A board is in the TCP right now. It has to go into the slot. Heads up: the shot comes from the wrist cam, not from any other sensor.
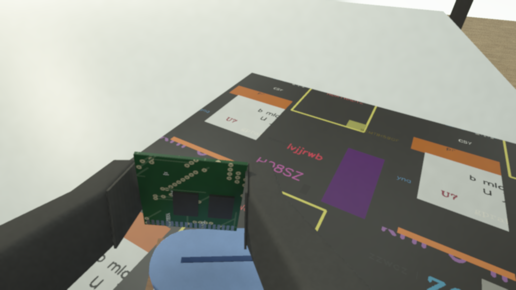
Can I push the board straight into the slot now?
Not yet. Swing the board's tail end 6° to the left and 4° further from the camera, pivoting on its lower end. Shift the board 13.9 mm to the right and 9.9 mm nearer to the camera. Then guide it straight in.

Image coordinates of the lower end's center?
(191, 226)

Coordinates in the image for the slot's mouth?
(227, 258)

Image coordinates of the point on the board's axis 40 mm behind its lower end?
(192, 161)

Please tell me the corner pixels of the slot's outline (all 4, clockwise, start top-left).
(181, 257), (271, 254), (272, 260), (180, 263)

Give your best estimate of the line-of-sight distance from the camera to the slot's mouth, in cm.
14.7 cm

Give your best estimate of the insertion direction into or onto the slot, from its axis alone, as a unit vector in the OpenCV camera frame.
[-0.03, 0.79, 0.61]

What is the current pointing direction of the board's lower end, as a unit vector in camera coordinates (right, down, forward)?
[-0.14, 0.76, 0.64]

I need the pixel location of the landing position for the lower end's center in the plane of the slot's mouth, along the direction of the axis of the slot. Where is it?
(194, 245)
